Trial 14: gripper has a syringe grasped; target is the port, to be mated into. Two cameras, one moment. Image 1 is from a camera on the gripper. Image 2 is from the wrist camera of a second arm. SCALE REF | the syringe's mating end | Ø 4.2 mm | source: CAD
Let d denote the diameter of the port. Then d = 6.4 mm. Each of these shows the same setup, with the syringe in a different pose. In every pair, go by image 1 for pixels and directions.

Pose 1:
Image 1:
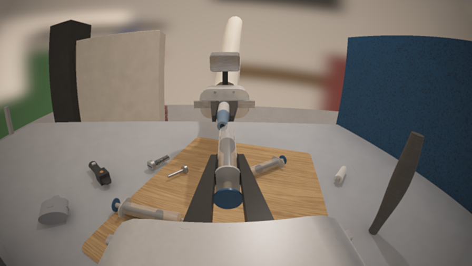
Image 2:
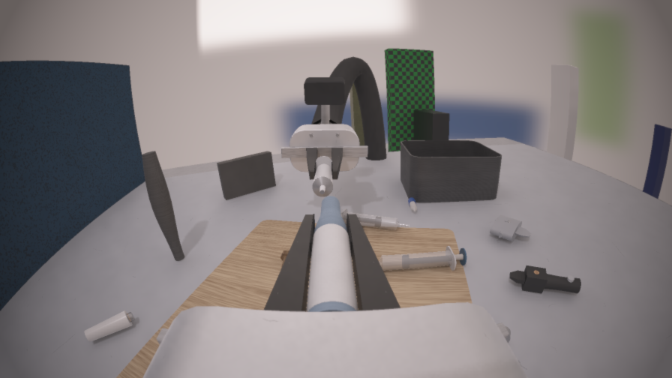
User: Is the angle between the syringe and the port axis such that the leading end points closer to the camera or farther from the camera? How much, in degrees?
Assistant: Closer, 8°
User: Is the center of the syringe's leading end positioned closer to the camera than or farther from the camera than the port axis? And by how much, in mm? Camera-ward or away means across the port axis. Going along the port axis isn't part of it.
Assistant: Closer, 5.1 mm

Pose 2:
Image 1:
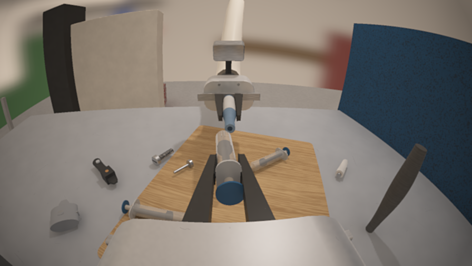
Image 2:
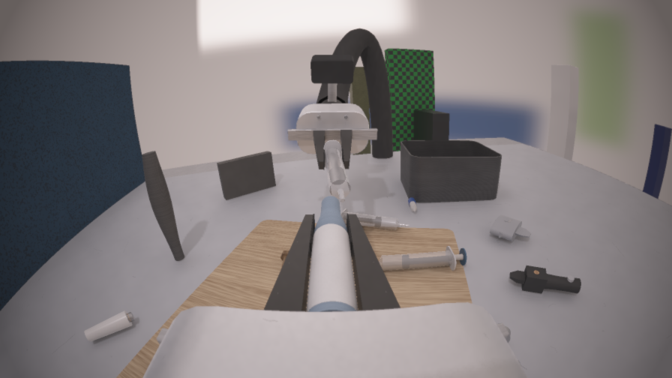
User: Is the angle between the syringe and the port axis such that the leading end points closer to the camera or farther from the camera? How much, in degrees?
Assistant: Farther, 6°
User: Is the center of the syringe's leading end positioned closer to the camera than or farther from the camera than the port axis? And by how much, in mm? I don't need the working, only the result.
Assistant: Farther, 0.2 mm

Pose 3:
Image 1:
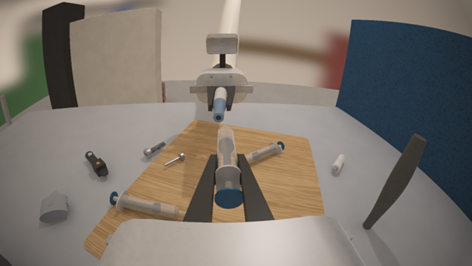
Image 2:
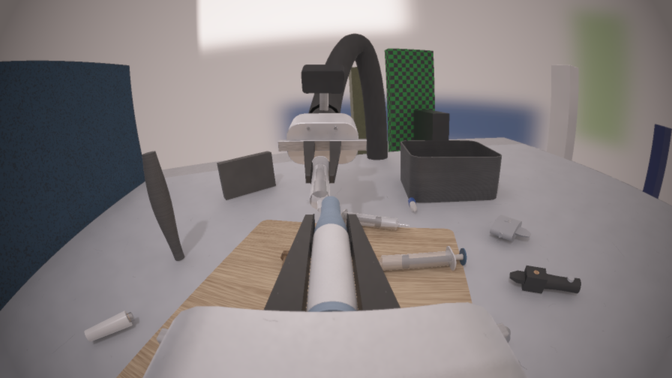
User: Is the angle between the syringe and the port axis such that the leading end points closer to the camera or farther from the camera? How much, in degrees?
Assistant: Farther, 1°
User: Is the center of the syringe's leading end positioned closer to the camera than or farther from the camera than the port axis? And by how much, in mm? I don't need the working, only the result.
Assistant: Farther, 7.0 mm

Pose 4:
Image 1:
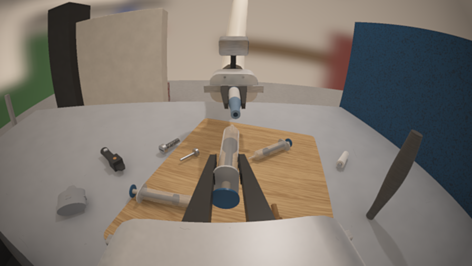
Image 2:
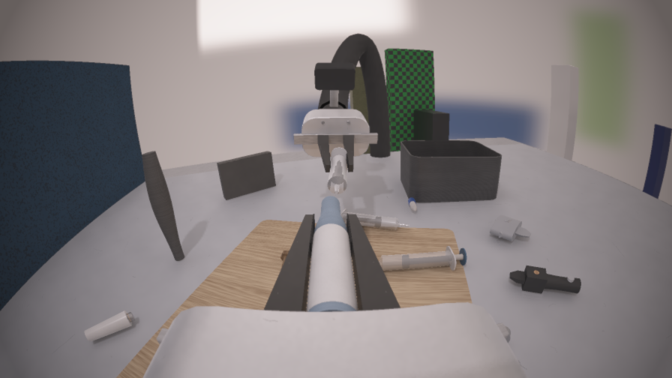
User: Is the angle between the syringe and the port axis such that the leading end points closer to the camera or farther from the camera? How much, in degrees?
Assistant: 0°
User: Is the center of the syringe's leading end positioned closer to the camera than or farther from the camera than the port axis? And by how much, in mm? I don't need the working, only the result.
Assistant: Farther, 1.9 mm
